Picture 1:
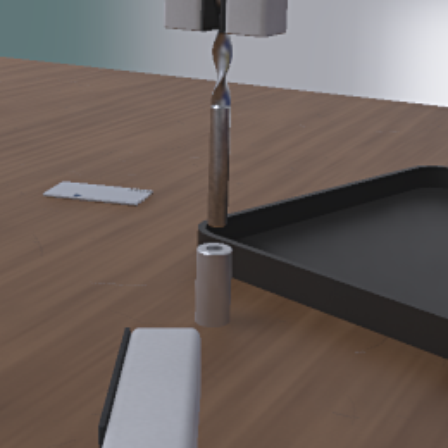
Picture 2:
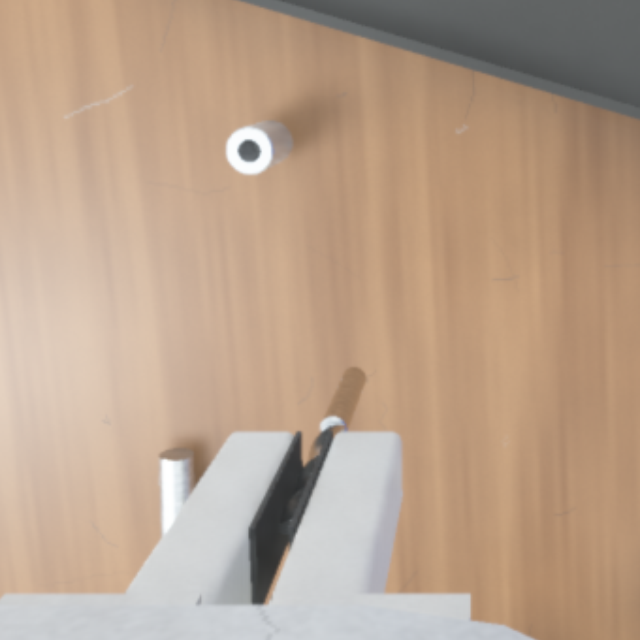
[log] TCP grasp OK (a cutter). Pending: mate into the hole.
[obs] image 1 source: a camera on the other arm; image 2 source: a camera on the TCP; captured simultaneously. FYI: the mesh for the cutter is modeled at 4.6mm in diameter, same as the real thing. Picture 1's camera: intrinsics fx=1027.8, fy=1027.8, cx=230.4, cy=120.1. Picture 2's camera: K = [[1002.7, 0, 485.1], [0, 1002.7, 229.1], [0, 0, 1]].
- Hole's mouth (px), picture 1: [214, 248]
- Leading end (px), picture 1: [217, 224]
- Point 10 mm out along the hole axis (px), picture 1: [215, 213]
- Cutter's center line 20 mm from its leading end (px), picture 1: [219, 139]
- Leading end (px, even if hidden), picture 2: [354, 377]
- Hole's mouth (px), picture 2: [249, 151]
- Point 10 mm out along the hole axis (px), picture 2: [237, 155]
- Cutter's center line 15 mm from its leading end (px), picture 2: [343, 404]
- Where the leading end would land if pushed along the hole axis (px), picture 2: [367, 345]
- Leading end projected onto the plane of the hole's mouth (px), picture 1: [214, 314]
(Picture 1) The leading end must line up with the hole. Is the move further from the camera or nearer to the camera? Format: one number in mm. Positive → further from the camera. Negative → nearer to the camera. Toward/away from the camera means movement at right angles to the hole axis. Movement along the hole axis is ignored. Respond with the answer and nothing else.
+48.2
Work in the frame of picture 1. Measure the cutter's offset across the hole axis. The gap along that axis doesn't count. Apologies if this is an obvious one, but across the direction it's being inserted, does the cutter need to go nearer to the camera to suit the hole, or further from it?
further
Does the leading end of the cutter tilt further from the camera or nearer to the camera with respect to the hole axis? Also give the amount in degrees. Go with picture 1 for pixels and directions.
0°
